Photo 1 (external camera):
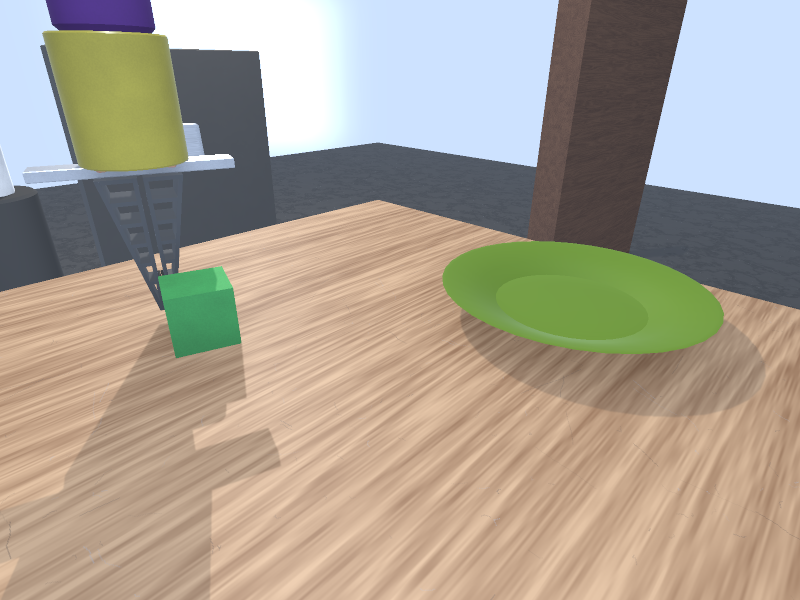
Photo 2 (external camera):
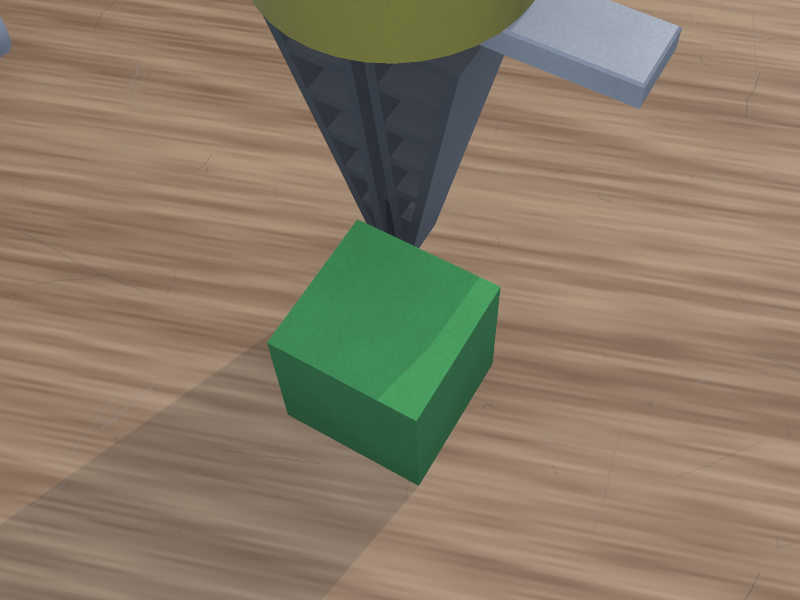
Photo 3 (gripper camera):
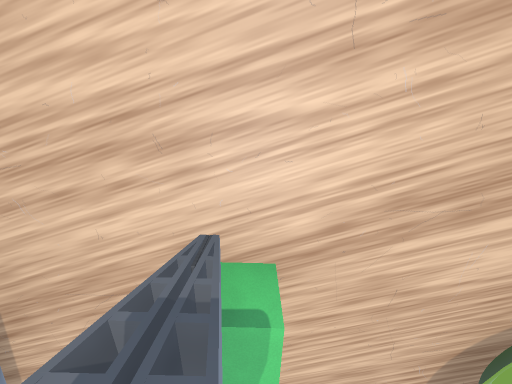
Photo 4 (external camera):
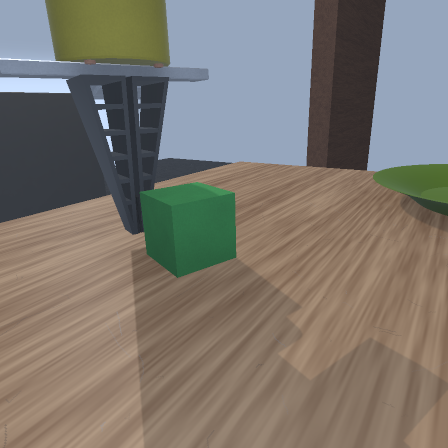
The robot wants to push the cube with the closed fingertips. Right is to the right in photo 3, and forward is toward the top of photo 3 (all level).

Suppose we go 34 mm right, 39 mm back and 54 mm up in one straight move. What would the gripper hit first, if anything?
The cube
